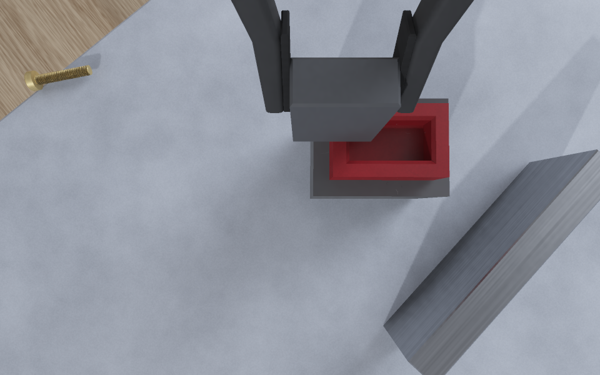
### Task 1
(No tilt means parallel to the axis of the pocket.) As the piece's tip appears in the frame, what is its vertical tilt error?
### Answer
Tip tilted down
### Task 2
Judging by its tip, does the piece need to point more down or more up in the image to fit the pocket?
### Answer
up
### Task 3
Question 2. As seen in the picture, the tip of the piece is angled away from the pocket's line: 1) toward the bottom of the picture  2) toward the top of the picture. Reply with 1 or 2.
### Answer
1
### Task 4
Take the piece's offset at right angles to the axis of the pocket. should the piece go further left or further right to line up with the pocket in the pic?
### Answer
further right
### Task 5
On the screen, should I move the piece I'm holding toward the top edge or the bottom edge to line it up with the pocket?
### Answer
bottom
